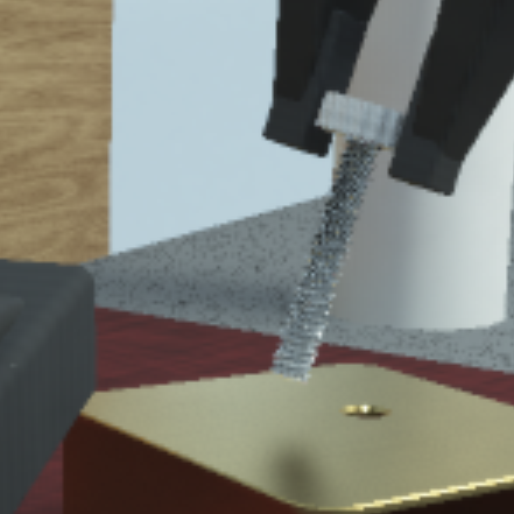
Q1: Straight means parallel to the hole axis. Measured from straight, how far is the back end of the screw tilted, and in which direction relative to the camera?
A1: 6°, away from the camera

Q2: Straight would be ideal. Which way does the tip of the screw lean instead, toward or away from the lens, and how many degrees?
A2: Toward the lens, 6°

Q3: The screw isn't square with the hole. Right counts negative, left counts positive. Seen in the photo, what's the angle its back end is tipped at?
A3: -16°

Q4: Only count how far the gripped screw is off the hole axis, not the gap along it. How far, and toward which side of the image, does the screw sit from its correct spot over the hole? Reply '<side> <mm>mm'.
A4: left 15.1mm

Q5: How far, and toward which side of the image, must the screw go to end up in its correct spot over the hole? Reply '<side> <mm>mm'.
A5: right 15.1mm
